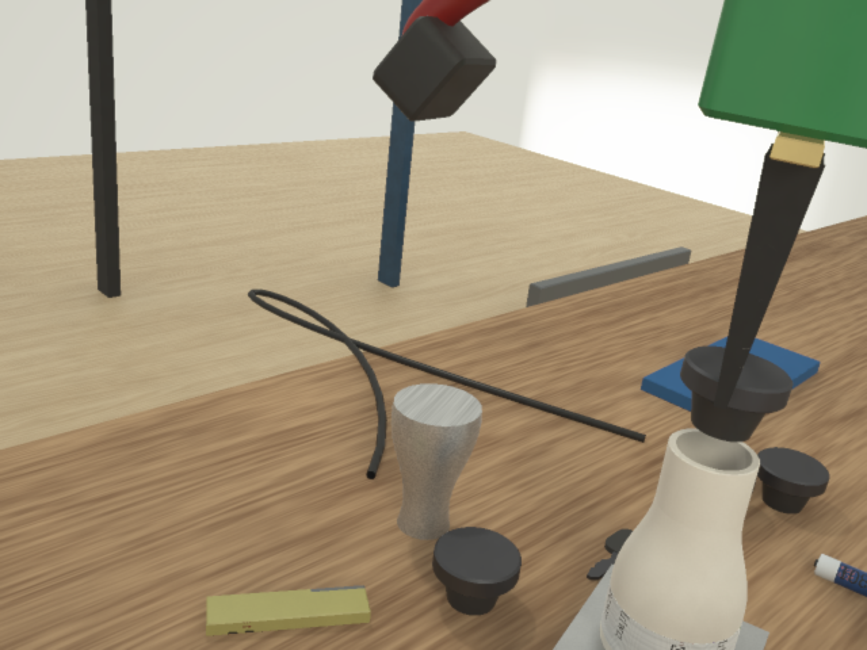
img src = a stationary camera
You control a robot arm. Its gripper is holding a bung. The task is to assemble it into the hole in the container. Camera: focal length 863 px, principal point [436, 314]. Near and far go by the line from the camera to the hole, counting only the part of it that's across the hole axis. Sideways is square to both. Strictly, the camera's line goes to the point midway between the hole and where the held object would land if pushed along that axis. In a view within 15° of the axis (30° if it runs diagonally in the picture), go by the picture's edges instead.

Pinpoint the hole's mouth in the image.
[713, 450]
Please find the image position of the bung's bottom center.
[720, 427]
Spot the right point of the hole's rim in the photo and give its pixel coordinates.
[752, 461]
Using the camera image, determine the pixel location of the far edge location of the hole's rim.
[718, 434]
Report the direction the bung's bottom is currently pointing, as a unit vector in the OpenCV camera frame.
[-0.15, 0.92, 0.35]
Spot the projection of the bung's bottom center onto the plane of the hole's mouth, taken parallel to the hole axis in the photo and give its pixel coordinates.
[714, 449]
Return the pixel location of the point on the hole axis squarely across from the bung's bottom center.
[719, 428]
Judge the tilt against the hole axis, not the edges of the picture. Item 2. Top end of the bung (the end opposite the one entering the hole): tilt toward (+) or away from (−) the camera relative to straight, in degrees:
-2°
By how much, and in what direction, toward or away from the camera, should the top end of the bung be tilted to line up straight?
2° toward the camera
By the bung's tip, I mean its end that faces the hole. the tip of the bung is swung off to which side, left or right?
left
